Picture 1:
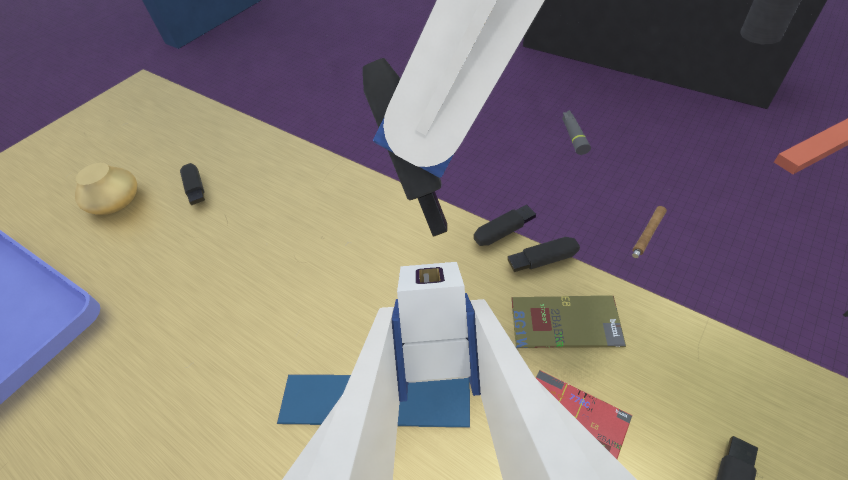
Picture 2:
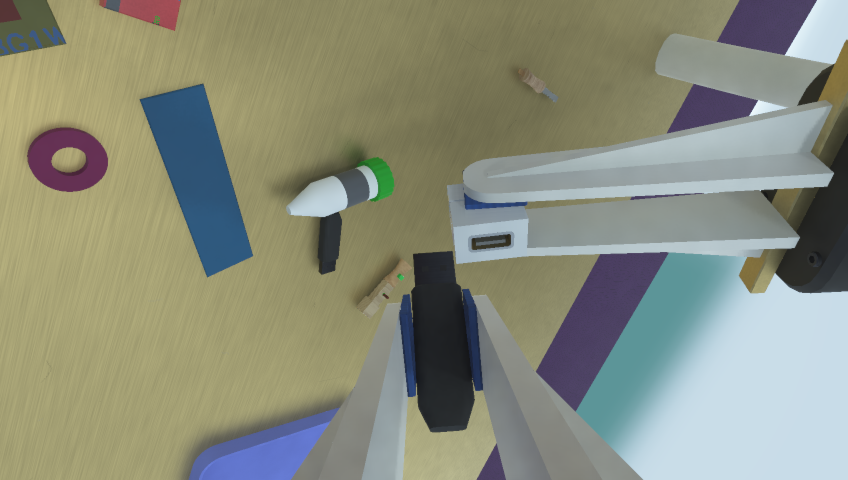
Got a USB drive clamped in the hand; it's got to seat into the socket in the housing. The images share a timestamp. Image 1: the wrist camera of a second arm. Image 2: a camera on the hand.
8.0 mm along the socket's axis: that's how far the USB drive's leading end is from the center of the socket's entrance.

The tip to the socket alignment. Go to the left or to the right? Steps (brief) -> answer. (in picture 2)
Tip at (432, 255), socket at (491, 242)
Gap along the axis ≈ 8.0 mm
Pushed straight in, it lands at (431, 238)
Its miss has a component of 58.4 px to the left
Scale that way ≈ 3.15 px/mm
Offset = 58.4 / 3.15 = 18.5 mm
Answer: right
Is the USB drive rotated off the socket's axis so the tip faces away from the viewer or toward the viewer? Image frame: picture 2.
toward
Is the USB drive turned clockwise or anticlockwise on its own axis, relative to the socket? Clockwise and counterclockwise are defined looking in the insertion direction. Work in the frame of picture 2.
clockwise
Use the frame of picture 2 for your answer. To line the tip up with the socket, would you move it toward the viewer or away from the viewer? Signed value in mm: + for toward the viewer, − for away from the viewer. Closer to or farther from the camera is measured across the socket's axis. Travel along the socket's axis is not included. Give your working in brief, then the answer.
Picture 2: tip at (432, 255), socket at (491, 242)
Picture 1: tip at (440, 230), socket at (429, 275)
Let g be the gap along the axis, d the offset away from picture 2's camera, and s the offset to the right in picture 2
s ≈ -18.6 mm
In picture 2 it looks 0.0 mm out along the axis: 0.67 g + 0.74 d + 0.07 s = 0.0
In picture 1 it looks 12.8 mm out along the axis: 0.96 g - 0.02 d - 0.27 s = 12.8
Solving: g = 8.0 mm, d = -5.5 mm
Answer: -5.5
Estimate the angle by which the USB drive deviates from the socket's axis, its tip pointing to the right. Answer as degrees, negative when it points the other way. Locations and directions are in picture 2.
+2
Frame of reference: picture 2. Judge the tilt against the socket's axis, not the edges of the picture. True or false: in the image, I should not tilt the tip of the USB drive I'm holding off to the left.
False
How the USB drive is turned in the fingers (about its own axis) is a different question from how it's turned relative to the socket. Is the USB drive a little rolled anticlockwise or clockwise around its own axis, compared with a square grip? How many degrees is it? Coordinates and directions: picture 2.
2° clockwise
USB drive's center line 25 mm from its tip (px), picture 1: (408, 150)
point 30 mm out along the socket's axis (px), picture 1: (419, 158)
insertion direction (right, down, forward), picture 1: [0.08, 0.98, 0.20]
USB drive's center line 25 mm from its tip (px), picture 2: (439, 333)
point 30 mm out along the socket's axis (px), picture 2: (508, 313)
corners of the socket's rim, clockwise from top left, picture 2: (471, 238), (510, 233), (510, 245), (471, 250)
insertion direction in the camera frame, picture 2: [-0.05, -0.65, 0.76]
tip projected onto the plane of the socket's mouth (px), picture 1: (442, 256)
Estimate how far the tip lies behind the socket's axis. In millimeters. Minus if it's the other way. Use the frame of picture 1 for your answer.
+19.0
